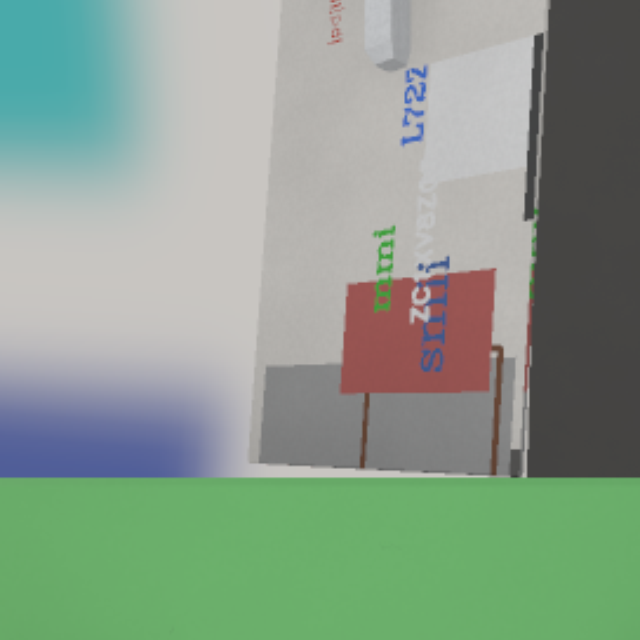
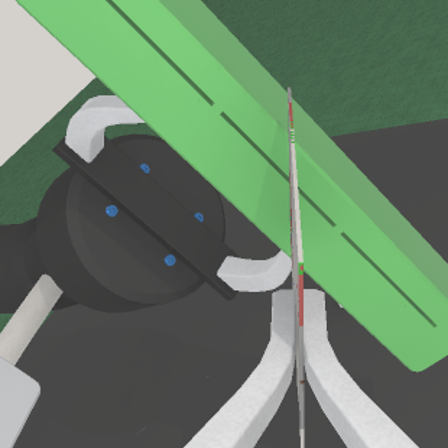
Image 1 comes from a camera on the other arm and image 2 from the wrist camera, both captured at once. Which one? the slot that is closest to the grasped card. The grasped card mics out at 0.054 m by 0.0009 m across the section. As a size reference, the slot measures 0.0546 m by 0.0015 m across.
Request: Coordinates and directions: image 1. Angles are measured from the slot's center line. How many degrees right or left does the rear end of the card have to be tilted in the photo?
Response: 3.8° left.
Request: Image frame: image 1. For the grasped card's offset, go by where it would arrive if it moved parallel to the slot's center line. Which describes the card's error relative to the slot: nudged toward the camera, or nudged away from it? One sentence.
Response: It's nudged away from the camera.
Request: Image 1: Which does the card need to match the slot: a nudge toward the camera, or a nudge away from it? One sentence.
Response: It needs a nudge toward the camera.
